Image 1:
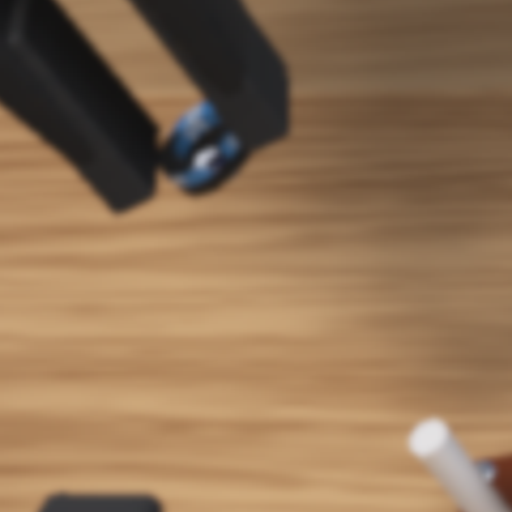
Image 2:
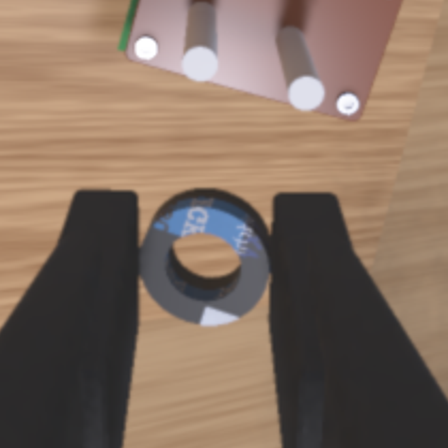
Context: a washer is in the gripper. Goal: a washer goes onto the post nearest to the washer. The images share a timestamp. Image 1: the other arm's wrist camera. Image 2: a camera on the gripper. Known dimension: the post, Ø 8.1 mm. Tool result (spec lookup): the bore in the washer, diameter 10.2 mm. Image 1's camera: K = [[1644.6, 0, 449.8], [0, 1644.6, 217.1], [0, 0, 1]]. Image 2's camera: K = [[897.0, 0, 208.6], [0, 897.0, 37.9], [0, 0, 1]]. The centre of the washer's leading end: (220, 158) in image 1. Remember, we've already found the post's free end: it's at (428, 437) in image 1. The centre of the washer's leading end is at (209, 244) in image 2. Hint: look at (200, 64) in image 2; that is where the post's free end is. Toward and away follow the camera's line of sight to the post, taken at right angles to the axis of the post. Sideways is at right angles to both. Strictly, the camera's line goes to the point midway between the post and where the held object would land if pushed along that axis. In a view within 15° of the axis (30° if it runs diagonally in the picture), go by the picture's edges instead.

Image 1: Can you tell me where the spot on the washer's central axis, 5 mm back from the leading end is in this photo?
(201, 140)
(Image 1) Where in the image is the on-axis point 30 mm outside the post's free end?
(357, 348)
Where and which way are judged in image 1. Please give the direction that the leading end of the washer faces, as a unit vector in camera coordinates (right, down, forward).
[0.56, 0.59, 0.58]
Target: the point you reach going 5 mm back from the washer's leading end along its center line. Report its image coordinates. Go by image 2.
(204, 262)
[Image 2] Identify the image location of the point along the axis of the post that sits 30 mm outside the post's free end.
(198, 109)
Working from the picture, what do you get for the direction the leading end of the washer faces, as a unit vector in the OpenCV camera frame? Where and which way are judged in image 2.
[0.14, -0.28, 0.95]
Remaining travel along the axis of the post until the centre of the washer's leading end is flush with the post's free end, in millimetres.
83 mm
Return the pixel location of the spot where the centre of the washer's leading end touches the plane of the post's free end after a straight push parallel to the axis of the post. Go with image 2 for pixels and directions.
(210, 64)
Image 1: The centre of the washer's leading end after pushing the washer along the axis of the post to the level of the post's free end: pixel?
(438, 433)
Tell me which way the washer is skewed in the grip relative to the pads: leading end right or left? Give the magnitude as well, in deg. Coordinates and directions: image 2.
8° right
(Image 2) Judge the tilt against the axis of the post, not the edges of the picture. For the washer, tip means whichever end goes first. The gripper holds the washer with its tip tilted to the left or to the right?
The tip is tilted to the right.
